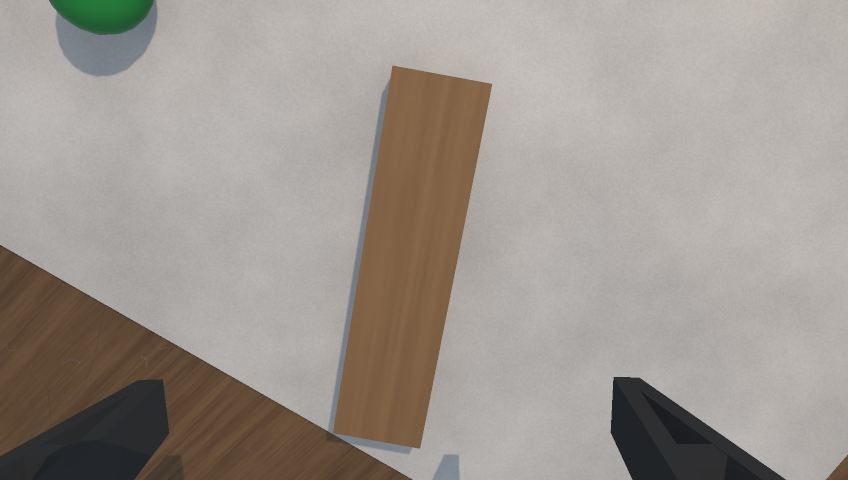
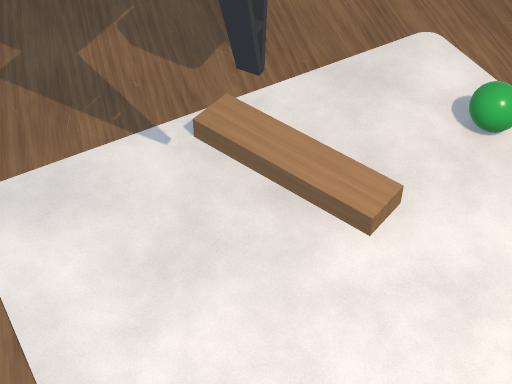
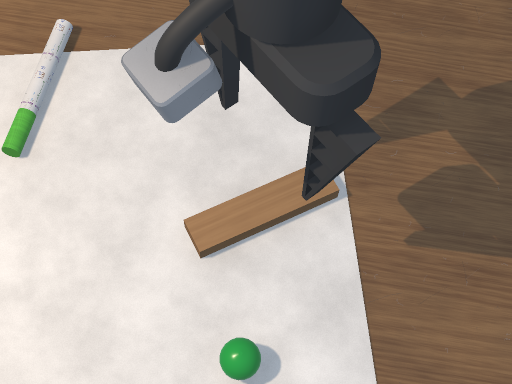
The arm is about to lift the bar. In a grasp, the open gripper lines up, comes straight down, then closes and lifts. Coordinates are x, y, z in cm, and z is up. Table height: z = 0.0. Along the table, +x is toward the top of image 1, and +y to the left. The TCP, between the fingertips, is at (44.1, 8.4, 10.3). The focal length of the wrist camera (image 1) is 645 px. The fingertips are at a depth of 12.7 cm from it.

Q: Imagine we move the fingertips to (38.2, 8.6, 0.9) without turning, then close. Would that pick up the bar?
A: Yes

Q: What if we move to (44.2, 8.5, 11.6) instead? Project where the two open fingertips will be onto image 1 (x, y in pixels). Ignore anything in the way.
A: (125, 433) and (622, 432)

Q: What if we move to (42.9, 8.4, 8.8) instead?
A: (198, 422) and (591, 421)
